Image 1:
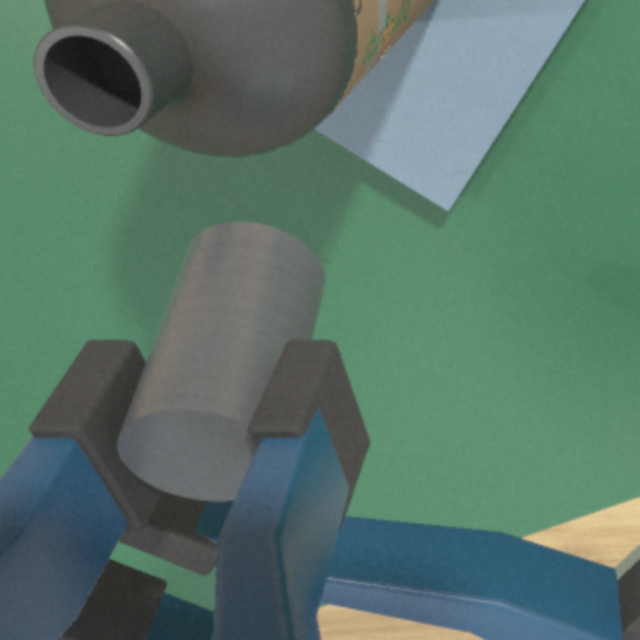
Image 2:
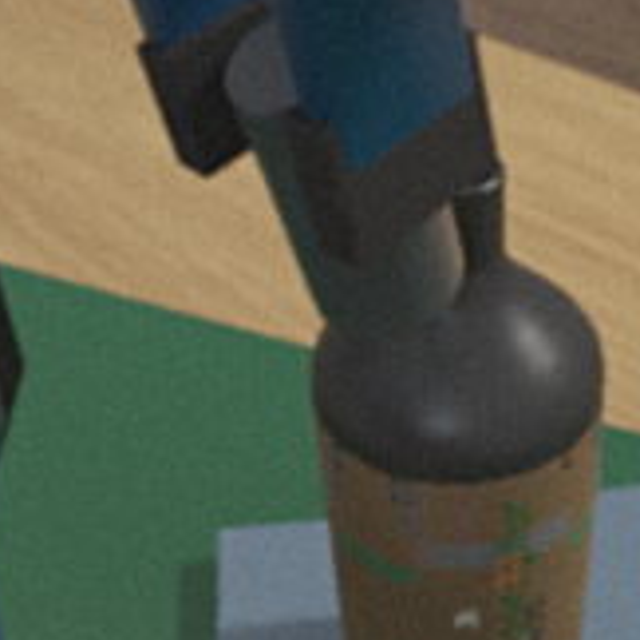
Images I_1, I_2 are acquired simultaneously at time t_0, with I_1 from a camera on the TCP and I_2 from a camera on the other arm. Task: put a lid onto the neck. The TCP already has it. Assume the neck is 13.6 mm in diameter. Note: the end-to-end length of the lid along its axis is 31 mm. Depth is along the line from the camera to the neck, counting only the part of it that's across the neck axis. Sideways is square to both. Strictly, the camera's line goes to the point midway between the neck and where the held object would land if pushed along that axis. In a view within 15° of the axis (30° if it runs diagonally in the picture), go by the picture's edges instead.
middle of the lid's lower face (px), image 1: (257, 270)
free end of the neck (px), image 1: (93, 82)
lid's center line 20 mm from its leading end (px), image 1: (223, 385)
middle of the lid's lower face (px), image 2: (386, 276)
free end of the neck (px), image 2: (452, 167)
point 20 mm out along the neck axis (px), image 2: (447, 22)
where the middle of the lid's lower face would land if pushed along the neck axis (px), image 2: (387, 295)
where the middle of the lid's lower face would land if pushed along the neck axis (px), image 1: (264, 261)

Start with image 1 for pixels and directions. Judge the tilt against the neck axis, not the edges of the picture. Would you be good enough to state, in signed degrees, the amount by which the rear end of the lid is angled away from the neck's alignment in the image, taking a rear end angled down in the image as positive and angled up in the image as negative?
+15°

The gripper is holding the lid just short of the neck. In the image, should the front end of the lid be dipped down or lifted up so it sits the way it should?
down

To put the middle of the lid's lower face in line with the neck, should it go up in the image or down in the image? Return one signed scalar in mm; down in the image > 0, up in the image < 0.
-28.1

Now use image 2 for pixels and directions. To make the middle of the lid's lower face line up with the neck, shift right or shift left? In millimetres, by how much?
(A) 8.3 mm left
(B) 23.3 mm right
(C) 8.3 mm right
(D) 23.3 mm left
C

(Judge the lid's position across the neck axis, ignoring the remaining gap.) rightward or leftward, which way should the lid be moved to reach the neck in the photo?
rightward

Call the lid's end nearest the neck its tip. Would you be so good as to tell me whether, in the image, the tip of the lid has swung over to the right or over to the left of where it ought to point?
It has swung 9° over to the right.

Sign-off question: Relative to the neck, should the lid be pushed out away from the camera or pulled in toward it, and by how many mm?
Out away from the camera, 26.9 mm

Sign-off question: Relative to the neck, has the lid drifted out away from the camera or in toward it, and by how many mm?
In toward the camera, 26.9 mm
